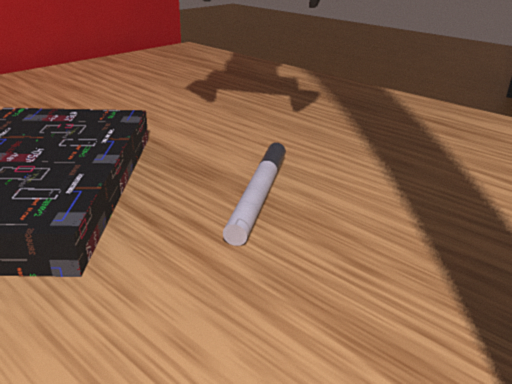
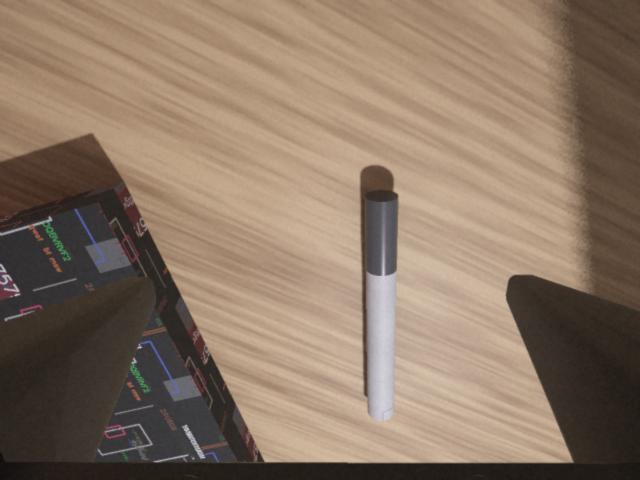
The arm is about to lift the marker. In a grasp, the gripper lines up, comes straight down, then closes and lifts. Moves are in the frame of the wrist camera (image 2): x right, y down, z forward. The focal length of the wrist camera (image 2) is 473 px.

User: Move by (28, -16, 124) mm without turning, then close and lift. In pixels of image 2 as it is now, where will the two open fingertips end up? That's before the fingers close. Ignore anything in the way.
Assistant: (296, 231) and (464, 230)

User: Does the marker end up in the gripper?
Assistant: Yes

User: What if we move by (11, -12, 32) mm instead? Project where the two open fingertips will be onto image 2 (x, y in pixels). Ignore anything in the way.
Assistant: (225, 238) and (501, 236)

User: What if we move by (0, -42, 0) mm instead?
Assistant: (154, 116) and (506, 111)

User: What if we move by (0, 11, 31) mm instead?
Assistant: (190, 313) and (466, 312)

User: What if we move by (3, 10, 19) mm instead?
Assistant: (189, 318) and (492, 316)

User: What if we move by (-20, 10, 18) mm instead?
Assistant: (104, 319) and (407, 317)

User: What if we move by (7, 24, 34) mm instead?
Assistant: (214, 355) and (485, 354)

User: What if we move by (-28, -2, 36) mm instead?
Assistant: (105, 269) and (372, 268)
